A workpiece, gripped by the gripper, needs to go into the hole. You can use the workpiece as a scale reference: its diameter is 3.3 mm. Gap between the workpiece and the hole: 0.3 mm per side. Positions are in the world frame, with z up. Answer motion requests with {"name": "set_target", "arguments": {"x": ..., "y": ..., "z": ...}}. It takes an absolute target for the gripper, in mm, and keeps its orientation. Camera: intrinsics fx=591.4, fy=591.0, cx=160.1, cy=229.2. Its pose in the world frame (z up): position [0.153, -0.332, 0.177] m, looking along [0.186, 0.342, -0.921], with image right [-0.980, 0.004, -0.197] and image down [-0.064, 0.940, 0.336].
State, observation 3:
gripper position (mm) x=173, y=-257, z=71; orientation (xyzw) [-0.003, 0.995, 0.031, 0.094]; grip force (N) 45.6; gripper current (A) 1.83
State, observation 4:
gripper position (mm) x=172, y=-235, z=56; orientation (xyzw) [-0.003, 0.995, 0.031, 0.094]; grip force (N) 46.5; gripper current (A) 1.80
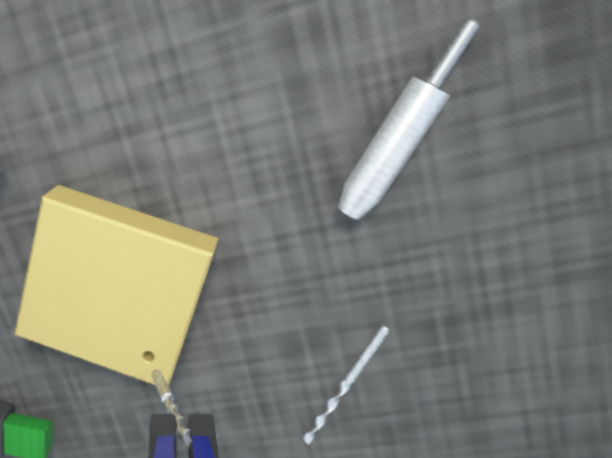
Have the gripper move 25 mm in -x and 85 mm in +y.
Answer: {"name": "set_target", "arguments": {"x": 147, "y": -150, "z": 56}}
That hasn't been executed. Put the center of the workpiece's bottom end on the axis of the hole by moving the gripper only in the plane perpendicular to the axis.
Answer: {"name": "set_target", "arguments": {"x": 176, "y": -237, "z": 56}}
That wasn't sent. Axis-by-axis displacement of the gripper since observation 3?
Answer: x=-1, y=22, z=-15
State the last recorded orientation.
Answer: [-0.003, 0.995, 0.031, 0.094]
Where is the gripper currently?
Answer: x=172, y=-235, z=56
